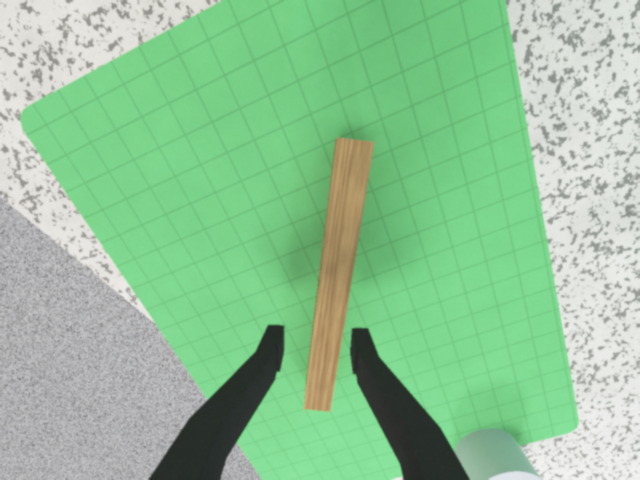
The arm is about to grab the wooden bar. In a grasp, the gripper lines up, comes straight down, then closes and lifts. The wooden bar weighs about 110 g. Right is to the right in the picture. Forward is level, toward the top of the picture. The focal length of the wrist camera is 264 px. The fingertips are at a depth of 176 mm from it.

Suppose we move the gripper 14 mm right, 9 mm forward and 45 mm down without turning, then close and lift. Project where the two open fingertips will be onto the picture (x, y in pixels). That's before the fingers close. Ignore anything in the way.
[309, 292] and [363, 294]

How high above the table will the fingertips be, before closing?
21 mm

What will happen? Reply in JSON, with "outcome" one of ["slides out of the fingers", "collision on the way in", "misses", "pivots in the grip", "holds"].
{"outcome": "holds"}
